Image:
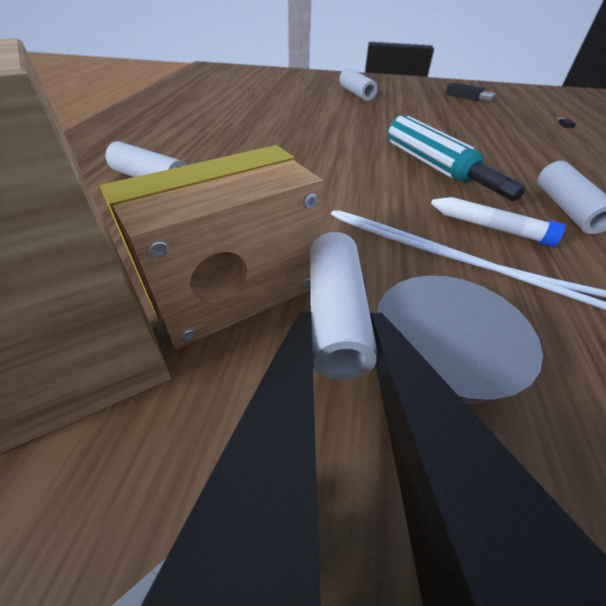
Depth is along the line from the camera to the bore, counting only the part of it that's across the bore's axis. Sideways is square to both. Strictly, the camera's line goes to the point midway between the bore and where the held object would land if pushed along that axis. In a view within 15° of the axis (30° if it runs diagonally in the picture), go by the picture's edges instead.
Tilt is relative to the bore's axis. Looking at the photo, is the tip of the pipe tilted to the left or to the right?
To the right.
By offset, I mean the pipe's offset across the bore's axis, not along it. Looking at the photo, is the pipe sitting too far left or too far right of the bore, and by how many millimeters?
Too far right, 35.0 mm
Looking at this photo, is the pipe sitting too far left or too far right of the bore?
It's sitting too far right.
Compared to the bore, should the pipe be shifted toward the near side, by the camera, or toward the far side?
Toward the near side, 24.2 mm.
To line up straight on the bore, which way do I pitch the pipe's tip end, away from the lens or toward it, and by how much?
Toward the lens, 21.9°
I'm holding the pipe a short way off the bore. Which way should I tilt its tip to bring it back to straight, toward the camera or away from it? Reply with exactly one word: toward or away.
toward
